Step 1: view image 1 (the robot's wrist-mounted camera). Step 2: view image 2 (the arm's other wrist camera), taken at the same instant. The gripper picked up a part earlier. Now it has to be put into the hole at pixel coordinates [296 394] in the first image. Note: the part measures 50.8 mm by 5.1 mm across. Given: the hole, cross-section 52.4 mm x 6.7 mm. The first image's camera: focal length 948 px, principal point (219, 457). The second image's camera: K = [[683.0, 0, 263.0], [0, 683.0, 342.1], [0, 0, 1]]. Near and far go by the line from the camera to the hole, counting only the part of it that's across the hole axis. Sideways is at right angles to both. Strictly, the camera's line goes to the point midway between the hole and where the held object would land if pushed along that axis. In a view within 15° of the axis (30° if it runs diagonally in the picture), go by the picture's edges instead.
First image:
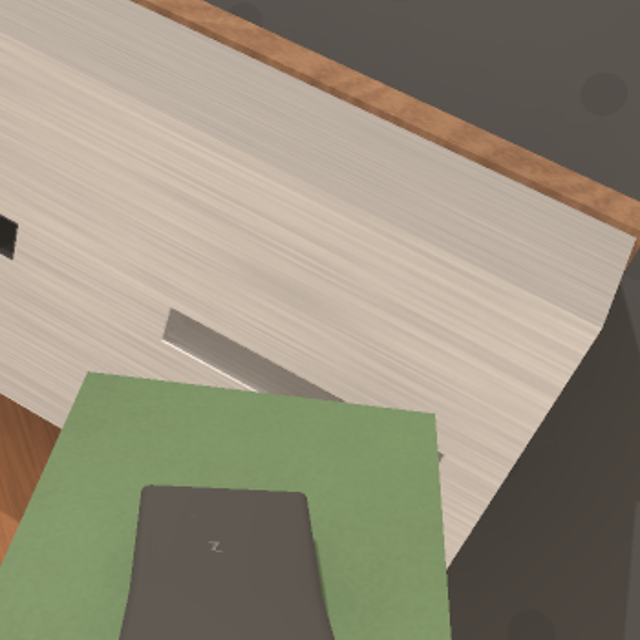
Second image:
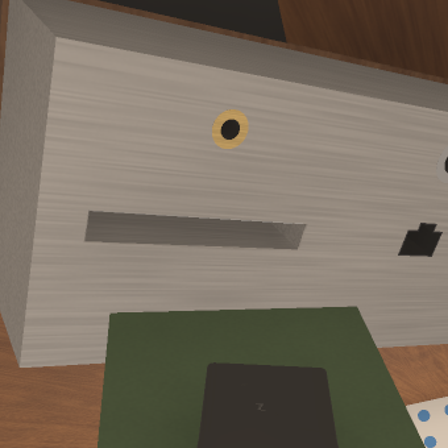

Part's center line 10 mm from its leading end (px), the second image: (241, 346)
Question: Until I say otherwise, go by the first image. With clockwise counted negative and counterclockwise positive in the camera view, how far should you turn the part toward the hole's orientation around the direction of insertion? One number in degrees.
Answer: -13°
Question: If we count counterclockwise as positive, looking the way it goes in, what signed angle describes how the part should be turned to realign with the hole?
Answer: -13°
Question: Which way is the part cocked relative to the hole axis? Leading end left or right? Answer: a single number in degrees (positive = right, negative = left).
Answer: -18
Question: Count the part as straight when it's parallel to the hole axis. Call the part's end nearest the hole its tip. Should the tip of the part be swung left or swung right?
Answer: It should be swung right.
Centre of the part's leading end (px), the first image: (257, 405)
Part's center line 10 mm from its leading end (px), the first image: (250, 447)
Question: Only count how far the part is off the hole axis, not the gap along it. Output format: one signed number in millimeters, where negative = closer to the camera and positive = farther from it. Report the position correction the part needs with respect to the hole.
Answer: 9
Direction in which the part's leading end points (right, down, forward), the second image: [-0.14, -0.55, 0.82]
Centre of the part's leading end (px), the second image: (236, 319)
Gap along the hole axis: 21 mm
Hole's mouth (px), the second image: (204, 232)
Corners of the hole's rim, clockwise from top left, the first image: (170, 308), (443, 455), (426, 484), (161, 339)
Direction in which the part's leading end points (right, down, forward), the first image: [0.14, -0.62, 0.78]
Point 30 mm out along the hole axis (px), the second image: (266, 304)
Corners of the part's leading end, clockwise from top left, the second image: (109, 312), (356, 305), (353, 326), (111, 333)
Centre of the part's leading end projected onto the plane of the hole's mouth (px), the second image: (197, 270)
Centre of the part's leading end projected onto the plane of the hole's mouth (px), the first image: (311, 348)
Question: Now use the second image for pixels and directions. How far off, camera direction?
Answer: 7 mm too far from the camera.
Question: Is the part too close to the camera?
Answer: No.
